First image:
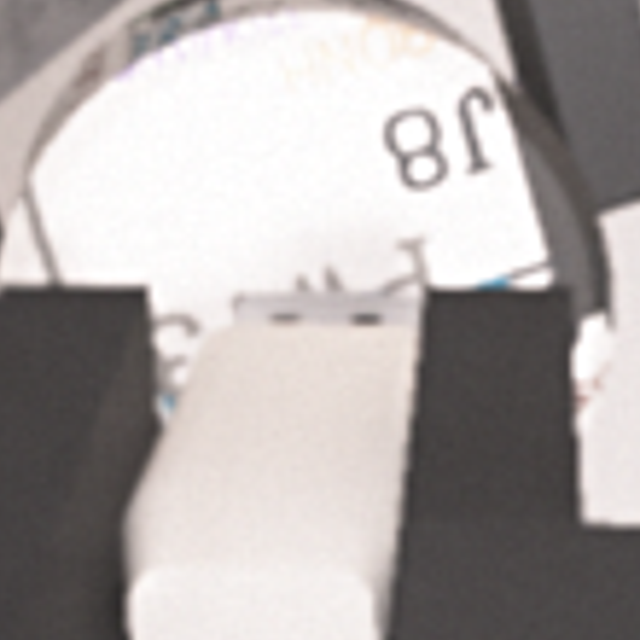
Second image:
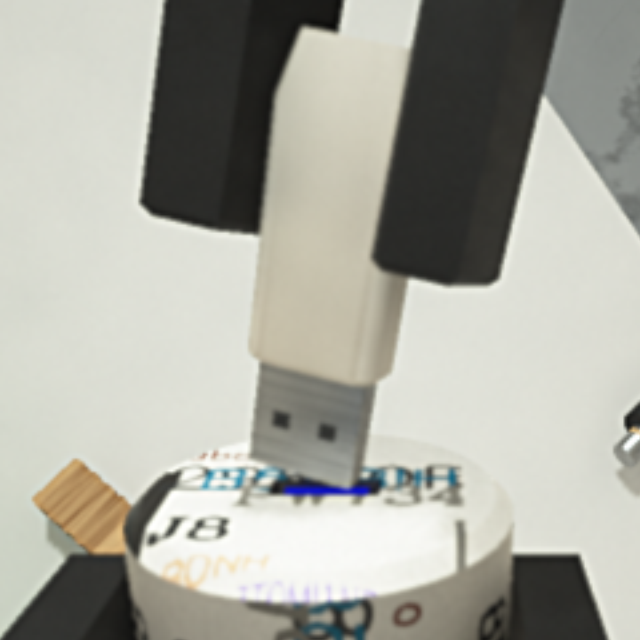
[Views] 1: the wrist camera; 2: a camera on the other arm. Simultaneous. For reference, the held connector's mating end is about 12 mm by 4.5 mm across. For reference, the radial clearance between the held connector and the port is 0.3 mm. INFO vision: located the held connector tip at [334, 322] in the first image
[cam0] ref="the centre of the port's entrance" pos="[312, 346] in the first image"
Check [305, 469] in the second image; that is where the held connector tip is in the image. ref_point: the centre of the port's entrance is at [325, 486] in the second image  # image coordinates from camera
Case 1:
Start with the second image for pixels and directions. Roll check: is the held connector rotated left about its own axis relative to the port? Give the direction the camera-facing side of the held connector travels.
Yes
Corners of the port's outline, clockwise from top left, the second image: [273, 478], [382, 478], [380, 495], [266, 495]
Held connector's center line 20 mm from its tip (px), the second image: [331, 289]
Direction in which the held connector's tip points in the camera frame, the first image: [0.02, -0.29, 0.96]
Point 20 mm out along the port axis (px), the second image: [317, 311]
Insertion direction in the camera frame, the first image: [-0.16, -0.23, 0.96]
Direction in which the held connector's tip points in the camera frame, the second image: [-0.18, 0.90, 0.39]
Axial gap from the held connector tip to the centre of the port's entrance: 3 mm
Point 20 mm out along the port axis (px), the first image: [338, 444]
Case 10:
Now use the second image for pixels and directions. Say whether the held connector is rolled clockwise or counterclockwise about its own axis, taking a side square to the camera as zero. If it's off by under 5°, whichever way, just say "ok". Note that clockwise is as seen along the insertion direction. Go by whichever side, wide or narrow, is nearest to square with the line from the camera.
Clockwise
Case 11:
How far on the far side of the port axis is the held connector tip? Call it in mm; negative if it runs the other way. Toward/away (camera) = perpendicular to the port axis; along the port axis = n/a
-2
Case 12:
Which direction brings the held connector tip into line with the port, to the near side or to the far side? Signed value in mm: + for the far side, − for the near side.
2
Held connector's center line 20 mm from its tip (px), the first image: [303, 439]
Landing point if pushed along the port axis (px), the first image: [330, 310]
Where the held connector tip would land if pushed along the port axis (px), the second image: [306, 494]
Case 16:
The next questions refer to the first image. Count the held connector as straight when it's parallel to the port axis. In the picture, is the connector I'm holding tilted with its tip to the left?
No
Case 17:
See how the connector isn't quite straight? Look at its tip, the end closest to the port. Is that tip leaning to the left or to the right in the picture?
Right
